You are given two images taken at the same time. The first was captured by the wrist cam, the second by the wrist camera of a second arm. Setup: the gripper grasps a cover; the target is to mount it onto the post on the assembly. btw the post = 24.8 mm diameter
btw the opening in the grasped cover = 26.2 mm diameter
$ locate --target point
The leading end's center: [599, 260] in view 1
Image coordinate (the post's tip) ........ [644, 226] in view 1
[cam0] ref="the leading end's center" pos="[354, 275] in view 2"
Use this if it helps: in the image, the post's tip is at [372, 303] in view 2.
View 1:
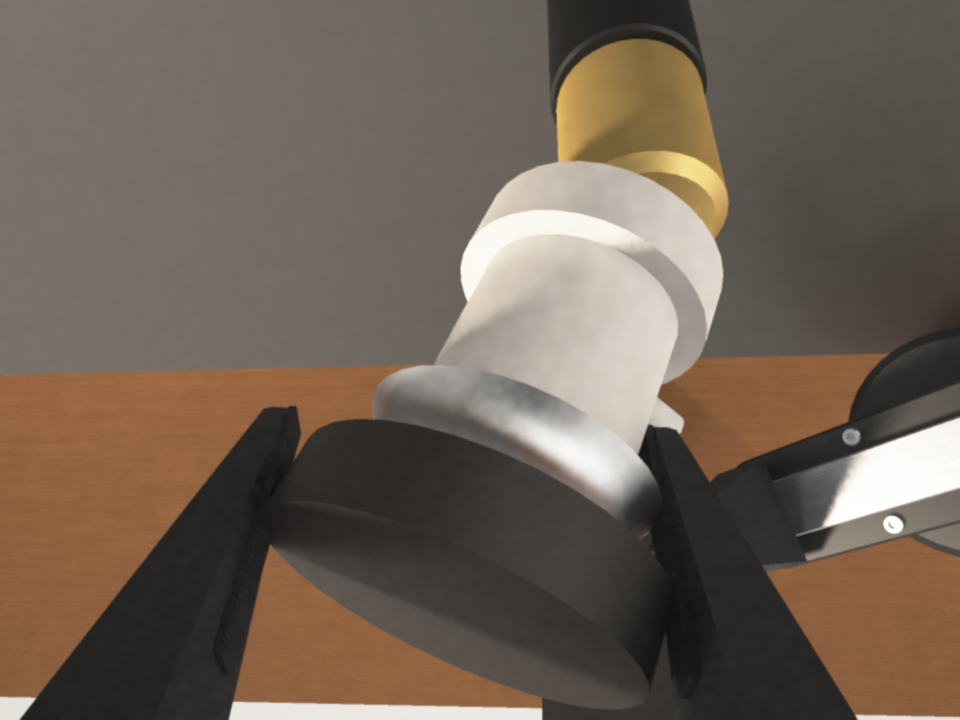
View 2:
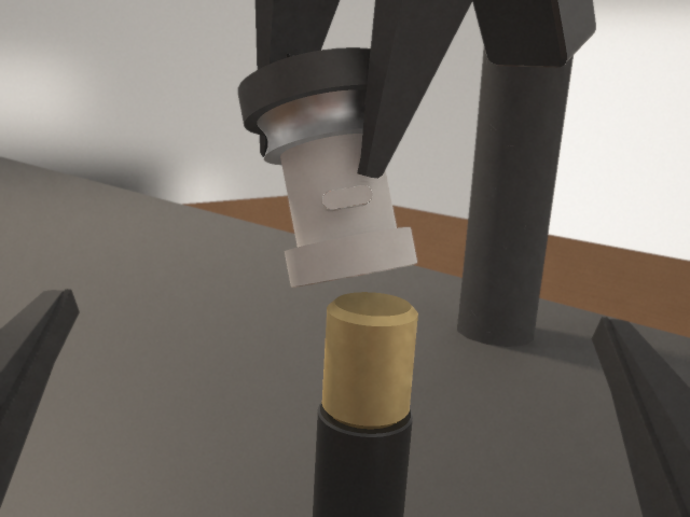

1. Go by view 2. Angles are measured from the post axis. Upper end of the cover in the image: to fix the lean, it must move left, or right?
right

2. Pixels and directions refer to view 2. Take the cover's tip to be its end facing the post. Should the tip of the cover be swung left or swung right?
It should be swung left.

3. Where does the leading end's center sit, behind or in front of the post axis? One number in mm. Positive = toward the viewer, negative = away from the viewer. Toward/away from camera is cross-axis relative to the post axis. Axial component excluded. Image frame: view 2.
-4

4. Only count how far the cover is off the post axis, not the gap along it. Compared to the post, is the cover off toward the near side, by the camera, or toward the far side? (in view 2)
Toward the far side, 4 mm.

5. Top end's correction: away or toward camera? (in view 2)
toward

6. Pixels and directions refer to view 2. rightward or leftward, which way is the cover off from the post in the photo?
leftward

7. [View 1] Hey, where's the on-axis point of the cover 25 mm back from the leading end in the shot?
[540, 393]

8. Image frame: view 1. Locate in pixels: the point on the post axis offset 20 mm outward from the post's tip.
[657, 332]

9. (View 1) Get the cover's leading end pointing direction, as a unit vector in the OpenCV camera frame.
[0.38, -0.76, 0.53]

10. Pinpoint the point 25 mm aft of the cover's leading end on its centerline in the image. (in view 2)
[337, 187]

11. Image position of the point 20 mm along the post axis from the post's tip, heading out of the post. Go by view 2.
[378, 231]

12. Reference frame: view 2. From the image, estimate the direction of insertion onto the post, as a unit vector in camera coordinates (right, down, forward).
[-0.06, 0.97, 0.24]

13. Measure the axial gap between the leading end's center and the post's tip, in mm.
6

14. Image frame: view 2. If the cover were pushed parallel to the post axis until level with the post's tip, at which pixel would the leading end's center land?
[353, 297]

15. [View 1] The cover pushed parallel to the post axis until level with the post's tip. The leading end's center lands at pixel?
[596, 230]

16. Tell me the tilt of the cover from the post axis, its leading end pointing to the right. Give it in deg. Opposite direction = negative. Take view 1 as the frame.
20

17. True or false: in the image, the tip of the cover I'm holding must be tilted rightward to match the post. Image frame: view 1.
False
